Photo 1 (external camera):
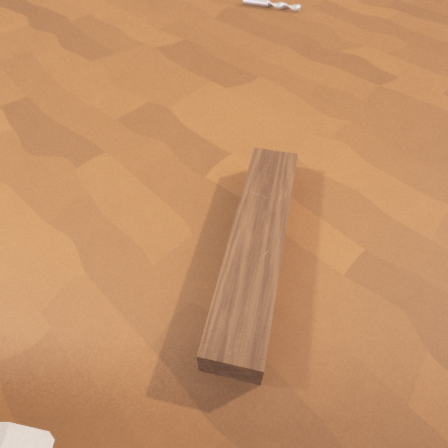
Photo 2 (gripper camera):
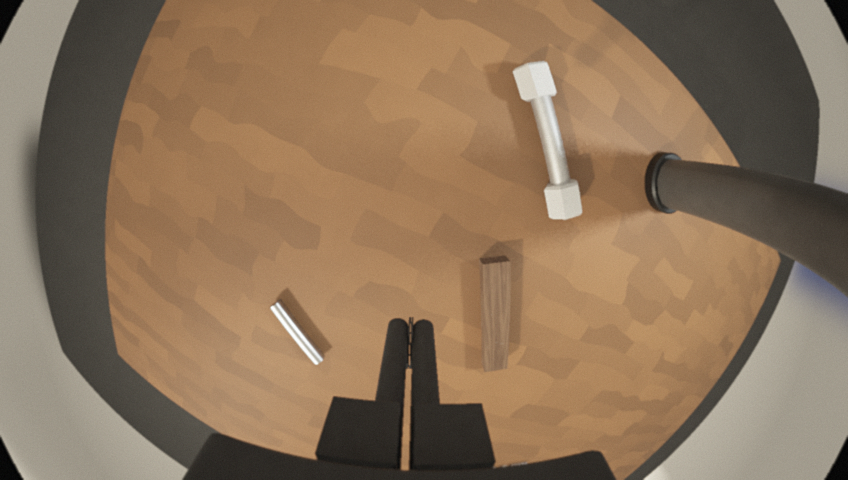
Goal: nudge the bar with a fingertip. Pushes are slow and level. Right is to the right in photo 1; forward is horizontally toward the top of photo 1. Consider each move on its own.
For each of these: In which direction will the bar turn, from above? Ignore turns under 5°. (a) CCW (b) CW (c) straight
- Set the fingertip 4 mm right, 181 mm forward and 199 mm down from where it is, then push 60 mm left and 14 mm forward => a
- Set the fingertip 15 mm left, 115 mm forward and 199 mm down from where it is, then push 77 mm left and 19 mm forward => b
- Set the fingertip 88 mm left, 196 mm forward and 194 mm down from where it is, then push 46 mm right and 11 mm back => b
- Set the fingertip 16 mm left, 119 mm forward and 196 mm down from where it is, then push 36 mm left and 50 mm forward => a
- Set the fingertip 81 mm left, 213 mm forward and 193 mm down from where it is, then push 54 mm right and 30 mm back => b
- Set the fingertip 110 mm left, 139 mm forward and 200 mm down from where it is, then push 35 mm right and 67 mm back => a
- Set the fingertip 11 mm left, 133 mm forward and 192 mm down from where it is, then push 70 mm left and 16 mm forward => a
